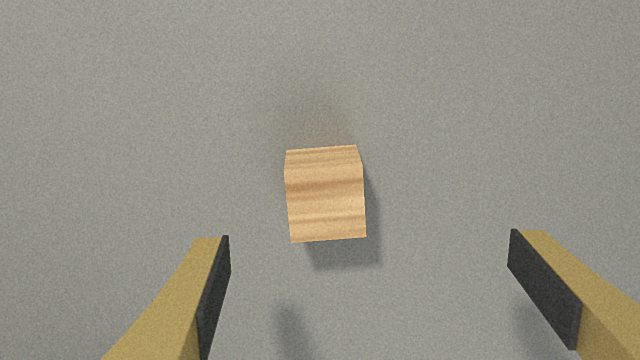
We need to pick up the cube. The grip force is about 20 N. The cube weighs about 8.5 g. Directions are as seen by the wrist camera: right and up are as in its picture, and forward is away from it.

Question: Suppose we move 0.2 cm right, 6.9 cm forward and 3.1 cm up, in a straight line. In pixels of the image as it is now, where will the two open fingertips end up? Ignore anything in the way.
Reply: (263, 150) and (453, 147)

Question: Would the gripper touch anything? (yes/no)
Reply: yes

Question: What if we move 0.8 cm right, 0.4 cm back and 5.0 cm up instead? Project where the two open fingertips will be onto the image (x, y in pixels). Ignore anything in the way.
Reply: (259, 61) and (545, 56)
